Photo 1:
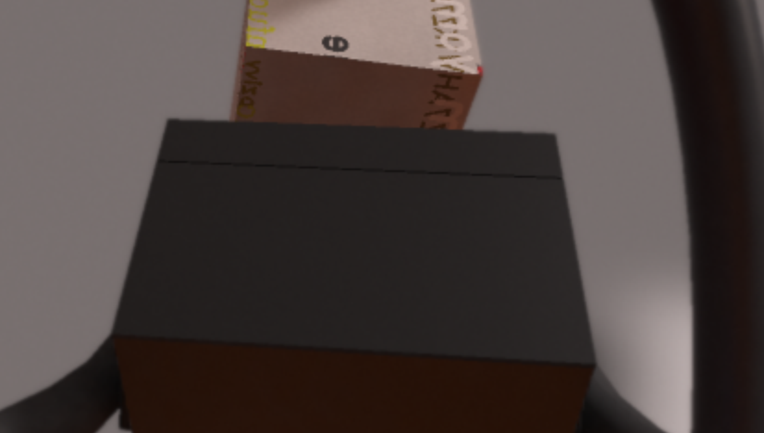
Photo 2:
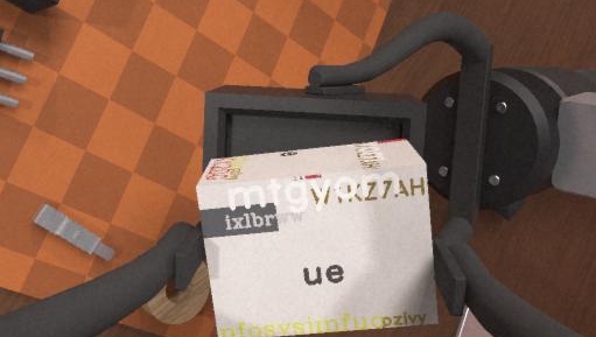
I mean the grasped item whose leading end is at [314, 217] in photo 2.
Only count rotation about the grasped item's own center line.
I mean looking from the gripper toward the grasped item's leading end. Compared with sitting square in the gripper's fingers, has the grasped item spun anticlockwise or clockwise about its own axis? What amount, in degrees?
9.3° anticlockwise
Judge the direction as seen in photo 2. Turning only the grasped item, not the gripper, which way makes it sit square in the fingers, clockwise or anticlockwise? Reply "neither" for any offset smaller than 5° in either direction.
clockwise
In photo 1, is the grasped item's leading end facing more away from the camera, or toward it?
toward
